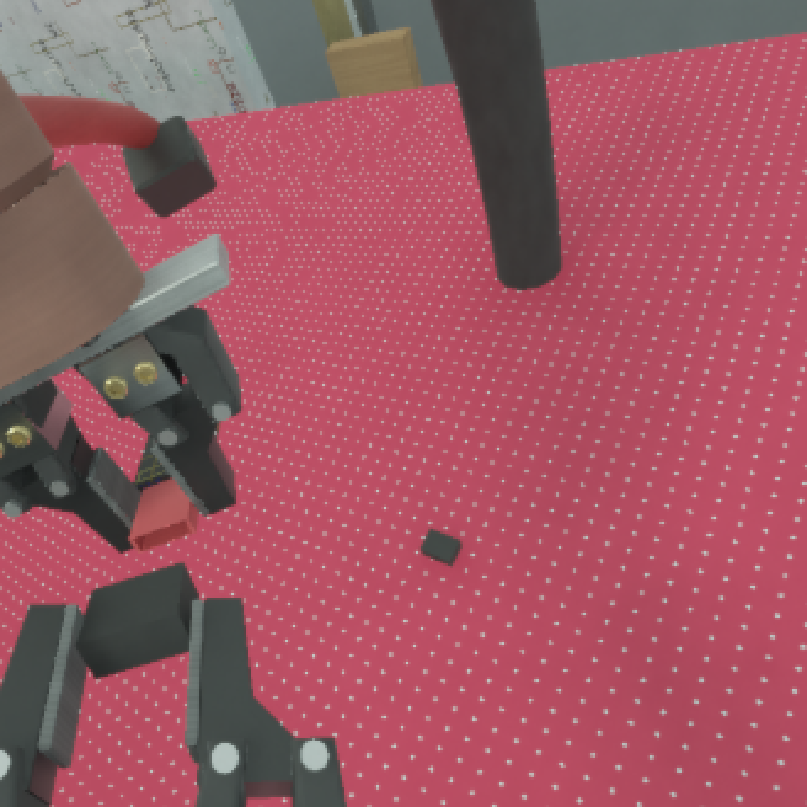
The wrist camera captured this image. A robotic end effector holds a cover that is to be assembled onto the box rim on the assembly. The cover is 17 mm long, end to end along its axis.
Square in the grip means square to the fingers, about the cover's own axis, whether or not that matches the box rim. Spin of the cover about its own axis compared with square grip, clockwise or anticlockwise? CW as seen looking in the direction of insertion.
anticlockwise
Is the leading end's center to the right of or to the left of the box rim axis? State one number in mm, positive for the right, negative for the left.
-1.1
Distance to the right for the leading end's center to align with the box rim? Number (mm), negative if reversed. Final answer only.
+1.1
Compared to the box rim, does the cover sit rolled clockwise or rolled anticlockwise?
clockwise
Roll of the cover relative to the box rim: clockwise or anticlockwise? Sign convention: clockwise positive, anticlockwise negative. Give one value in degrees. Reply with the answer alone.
+5
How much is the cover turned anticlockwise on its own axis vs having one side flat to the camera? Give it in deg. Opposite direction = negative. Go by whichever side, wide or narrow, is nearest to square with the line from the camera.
+31
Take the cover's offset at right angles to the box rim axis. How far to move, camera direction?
1.6 mm away from the camera.
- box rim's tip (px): (162, 536)
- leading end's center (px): (146, 591)
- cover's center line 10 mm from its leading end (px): (140, 622)
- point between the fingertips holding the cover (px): (141, 615)
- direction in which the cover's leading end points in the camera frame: [-0.05, -0.40, 0.92]
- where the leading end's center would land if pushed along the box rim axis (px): (159, 530)
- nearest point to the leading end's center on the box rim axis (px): (150, 597)
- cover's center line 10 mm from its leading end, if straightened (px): (139, 624)
